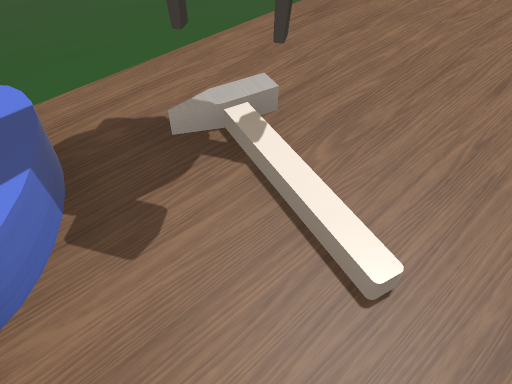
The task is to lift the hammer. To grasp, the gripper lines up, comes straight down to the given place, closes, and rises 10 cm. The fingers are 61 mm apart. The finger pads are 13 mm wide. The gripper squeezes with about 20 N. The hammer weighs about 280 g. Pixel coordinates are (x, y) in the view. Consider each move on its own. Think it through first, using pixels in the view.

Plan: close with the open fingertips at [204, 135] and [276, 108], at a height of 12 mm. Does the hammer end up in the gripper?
Way in: clear.
The fingers overlap it by 5 mm from their tips.
Width at the pads: 19 mm
Once gripped, the pads press on it head-on.
Weight: about 280 g
Center of mass: [238, 110], 14 mm horizontally from the middle of where it's gripped
The pads can hold that.
Answer: Yes.

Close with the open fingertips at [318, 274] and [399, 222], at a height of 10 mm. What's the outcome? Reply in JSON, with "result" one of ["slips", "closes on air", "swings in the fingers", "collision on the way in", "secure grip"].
Way in: clear.
The fingers overlap it by 6 mm from their tips.
Width at the pads: 20 mm
Once gripped, the pads press on it head-on.
Weight: about 280 g
Center of mass: [238, 110], 141 mm horizontally from the middle of where it's gripped
That's more twist than the pads can resist.
Answer: {"result": "swings in the fingers"}

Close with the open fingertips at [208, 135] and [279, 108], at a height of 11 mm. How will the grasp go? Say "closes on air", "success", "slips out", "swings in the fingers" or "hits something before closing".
Way in: clear.
The fingers overlap it by 6 mm from their tips.
Width at the pads: 19 mm
Once gripped, the pads press on it head-on.
Weight: about 280 g
Center of mass: [238, 110], 14 mm horizontally from the middle of where it's gripped
The pads can hold that.
Answer: success

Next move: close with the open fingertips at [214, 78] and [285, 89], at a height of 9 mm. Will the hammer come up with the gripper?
Way in: clear.
The fingers overlap it by 13 mm from their tips.
They only catch its edge, so the first finger pushes it aside.
Answer: No.

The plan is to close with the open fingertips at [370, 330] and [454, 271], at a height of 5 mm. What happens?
Way in: clear.
Between the pads: nothing. They close 5 mm to the side of it.
Answer: The fingers miss it, and close on air.

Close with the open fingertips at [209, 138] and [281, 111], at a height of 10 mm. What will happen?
Way in: clear.
The fingers overlap it by 7 mm from their tips.
Width at the pads: 19 mm
Once gripped, the pads press on it head-on.
Weight: about 280 g
Center of mass: [238, 110], 16 mm horizontally from the middle of where it's gripped
The pads can hold that.
Answer: It's held firmly, and lifts cleanly.
